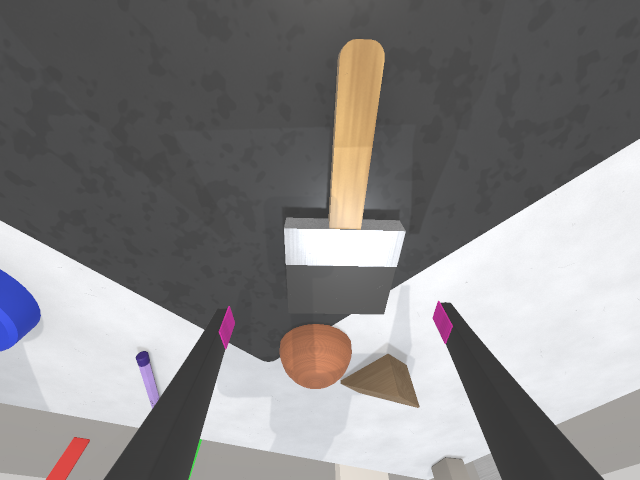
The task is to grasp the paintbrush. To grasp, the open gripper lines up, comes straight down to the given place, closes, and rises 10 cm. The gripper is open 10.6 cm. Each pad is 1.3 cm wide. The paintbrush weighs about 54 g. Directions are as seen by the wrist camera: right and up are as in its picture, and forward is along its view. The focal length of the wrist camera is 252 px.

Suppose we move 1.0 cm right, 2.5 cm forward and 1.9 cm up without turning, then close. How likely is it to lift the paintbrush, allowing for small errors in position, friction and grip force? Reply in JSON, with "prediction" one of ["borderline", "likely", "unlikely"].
{"prediction": "borderline"}

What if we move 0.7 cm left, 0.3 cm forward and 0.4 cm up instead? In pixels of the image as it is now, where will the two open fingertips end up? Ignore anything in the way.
(221, 305) and (418, 300)

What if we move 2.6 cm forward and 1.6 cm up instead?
(247, 277) and (415, 272)

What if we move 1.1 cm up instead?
(232, 292) and (434, 287)

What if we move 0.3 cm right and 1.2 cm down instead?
(238, 336) and (441, 331)

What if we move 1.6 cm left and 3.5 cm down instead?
(201, 381) and (403, 376)

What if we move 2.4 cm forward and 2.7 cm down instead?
(245, 347) and (416, 342)
